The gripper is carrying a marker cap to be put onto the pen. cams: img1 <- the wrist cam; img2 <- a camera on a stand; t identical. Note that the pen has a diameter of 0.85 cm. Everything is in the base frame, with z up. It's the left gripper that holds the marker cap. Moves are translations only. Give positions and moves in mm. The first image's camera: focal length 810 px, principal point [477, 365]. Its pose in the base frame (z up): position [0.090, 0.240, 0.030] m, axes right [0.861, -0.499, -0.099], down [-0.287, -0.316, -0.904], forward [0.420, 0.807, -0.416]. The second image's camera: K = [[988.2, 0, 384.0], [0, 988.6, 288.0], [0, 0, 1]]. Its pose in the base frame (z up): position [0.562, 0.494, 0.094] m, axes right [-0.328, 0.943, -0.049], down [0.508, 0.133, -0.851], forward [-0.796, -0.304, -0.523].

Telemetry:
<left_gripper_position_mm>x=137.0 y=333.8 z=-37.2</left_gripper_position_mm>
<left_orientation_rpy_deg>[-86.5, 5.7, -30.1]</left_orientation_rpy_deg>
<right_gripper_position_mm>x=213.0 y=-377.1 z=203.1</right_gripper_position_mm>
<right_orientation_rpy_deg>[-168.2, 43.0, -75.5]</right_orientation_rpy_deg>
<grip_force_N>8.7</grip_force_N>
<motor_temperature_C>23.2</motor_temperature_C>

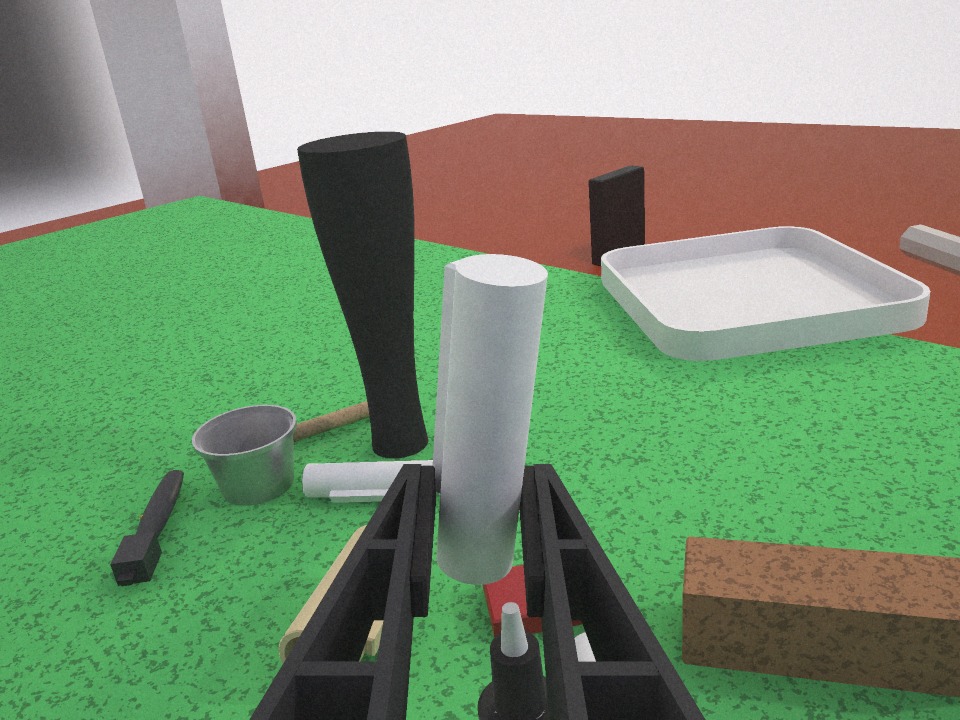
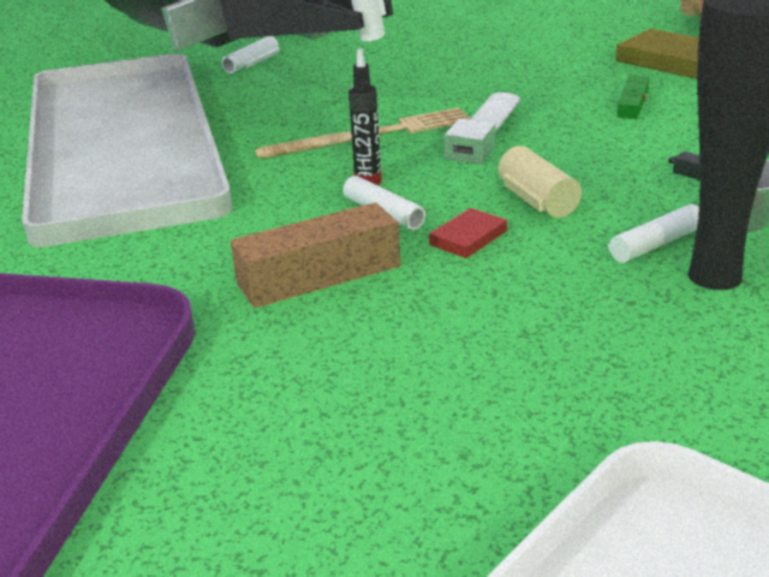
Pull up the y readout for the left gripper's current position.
333.8
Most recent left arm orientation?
[-86.5, 5.7, -30.1]
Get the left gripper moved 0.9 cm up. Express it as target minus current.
x=0.0 y=0.0 z=9.0
